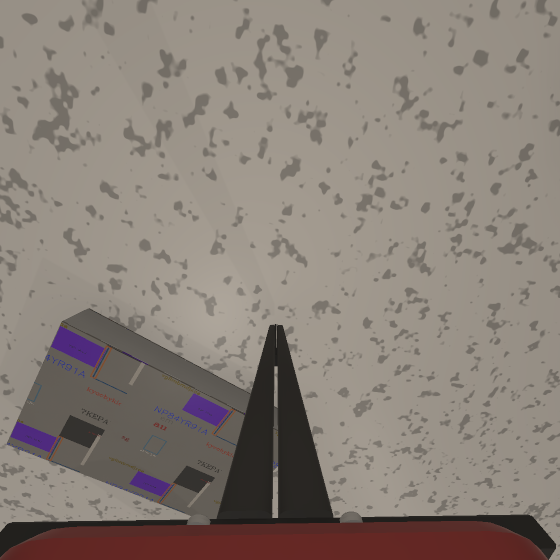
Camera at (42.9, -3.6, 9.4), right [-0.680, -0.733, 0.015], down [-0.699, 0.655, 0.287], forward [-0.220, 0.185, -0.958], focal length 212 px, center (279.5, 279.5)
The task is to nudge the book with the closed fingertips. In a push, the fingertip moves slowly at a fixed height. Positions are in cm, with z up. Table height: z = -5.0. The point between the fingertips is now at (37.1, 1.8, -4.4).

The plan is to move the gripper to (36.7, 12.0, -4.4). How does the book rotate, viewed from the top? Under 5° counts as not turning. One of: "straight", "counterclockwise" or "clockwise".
straight

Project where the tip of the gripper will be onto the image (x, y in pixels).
(189, 408)

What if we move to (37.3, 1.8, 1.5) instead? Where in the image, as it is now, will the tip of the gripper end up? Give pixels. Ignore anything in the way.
(273, 390)

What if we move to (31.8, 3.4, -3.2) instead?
(309, 395)
